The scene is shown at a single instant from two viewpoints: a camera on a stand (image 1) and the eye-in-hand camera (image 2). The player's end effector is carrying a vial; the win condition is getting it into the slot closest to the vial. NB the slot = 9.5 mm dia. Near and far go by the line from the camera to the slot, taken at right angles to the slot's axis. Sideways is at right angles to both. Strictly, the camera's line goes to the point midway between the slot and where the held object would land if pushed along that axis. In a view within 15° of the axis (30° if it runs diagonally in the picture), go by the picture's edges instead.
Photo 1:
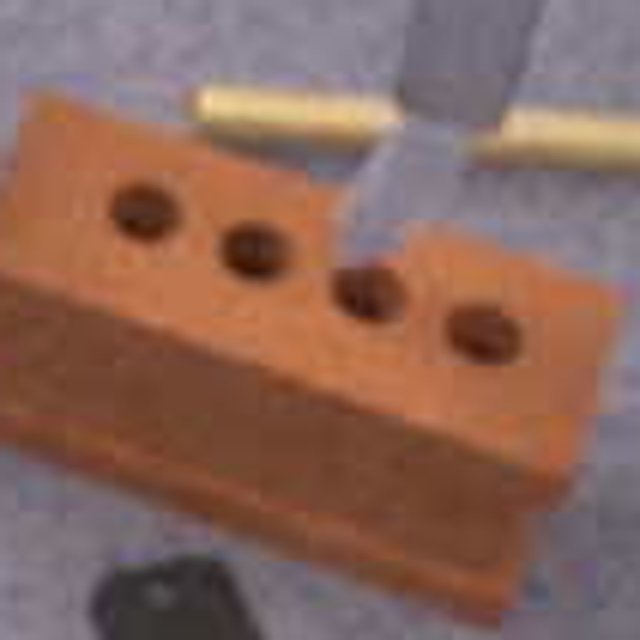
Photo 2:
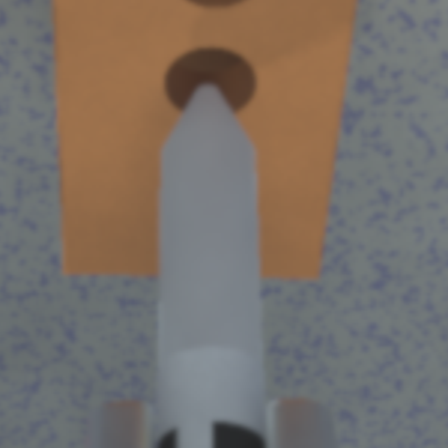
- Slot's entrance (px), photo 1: (368, 292)
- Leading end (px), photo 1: (351, 261)
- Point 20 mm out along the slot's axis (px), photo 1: (405, 195)
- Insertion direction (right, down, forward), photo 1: [-0.03, 0.64, 0.77]
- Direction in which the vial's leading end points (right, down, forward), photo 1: [-0.16, 0.59, 0.79]
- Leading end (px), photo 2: (207, 92)
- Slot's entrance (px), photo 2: (210, 83)
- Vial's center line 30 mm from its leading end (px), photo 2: (210, 352)
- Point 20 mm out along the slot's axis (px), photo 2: (213, 222)
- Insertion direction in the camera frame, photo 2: [0.00, -0.71, 0.70]
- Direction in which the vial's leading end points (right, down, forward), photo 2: [0.00, -0.80, 0.60]
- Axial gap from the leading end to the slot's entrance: 5.3 mm
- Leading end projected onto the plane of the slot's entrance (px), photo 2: (206, 58)
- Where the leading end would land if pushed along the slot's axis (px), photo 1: (341, 286)
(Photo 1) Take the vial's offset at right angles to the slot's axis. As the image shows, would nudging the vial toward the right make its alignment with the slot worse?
No
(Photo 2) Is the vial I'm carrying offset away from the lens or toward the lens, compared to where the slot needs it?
It's offset toward the lens.
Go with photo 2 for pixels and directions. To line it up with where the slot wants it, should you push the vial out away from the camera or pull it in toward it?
Push out
